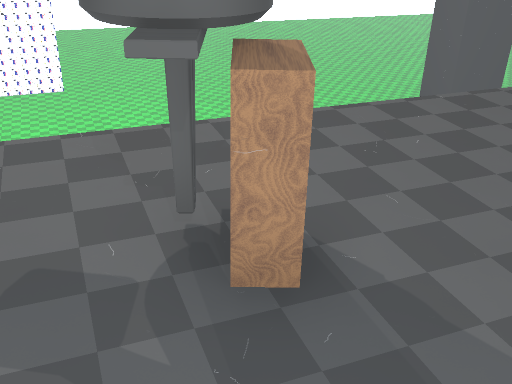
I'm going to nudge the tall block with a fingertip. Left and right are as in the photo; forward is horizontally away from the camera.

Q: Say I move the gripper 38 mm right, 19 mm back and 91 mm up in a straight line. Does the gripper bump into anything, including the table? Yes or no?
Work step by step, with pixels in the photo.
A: Path of the gripper's tip: (186, 208) to (272, 21)
Height above the table: 10 mm to 101 mm
After 48 mm, a finger hits the tall block at (232, 49).
Answer: Yes
